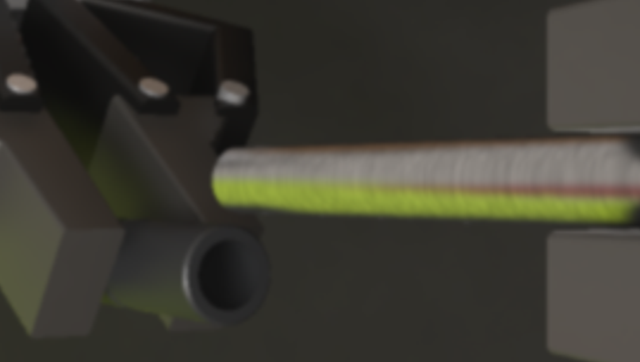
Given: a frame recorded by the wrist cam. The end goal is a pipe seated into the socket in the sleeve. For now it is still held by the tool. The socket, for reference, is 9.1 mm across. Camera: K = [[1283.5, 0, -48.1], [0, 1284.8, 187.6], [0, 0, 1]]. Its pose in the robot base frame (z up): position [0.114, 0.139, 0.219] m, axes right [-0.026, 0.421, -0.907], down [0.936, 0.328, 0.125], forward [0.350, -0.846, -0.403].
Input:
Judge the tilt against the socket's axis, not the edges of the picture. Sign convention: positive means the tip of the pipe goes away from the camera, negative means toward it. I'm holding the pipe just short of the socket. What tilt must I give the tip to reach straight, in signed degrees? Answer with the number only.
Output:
2
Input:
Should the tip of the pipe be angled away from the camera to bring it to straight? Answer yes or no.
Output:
yes
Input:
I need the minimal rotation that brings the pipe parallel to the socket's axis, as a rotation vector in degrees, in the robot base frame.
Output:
[2, 1, 0]
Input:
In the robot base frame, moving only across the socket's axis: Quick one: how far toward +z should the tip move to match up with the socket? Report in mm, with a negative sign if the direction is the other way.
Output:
-2.0
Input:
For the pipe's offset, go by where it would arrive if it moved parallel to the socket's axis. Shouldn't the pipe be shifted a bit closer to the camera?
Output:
No
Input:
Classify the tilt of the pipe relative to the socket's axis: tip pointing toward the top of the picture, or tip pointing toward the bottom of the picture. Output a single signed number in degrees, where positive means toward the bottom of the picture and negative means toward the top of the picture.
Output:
0
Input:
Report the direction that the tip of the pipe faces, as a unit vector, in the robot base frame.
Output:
[0.33, -0.94, -0.03]
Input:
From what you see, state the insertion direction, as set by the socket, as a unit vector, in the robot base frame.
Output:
[0.33, -0.94, -0.06]
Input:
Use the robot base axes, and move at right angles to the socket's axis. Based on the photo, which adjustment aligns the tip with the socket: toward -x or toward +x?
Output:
+x
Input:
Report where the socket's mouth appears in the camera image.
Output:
(228, 275)
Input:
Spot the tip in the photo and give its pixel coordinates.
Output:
(240, 180)
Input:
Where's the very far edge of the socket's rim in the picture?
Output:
(259, 276)
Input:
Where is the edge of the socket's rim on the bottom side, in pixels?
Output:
(226, 310)
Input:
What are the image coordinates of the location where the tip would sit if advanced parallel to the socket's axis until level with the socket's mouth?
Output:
(205, 180)
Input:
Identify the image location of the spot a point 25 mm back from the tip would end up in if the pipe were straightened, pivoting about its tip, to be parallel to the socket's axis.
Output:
(376, 179)
